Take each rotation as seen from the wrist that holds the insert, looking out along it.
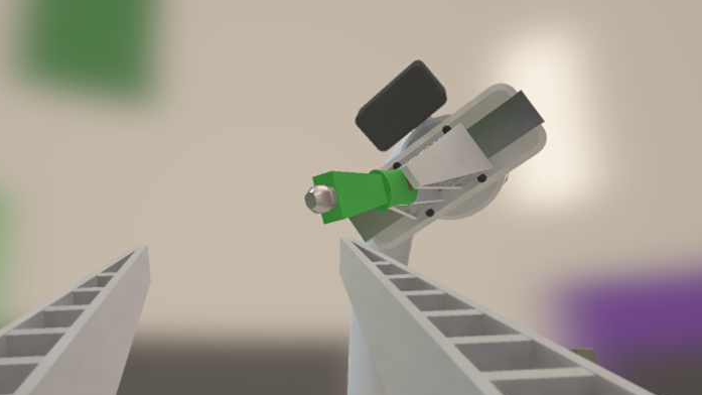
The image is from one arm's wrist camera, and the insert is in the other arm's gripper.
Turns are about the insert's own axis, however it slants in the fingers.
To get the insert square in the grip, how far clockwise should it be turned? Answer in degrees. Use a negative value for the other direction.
21
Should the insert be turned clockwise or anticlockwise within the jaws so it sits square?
clockwise
